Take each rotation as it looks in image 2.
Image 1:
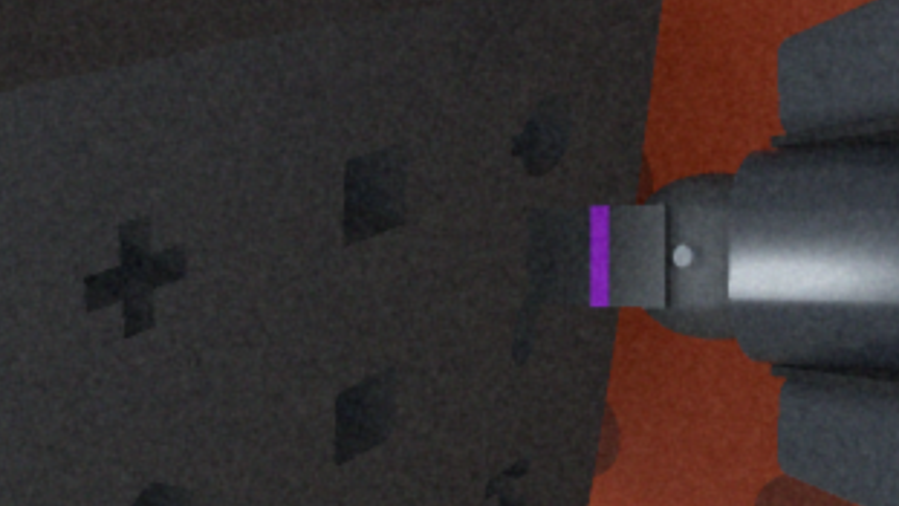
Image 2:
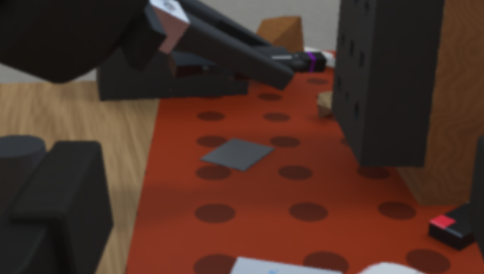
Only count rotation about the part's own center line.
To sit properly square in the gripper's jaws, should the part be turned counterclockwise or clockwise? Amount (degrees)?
0°
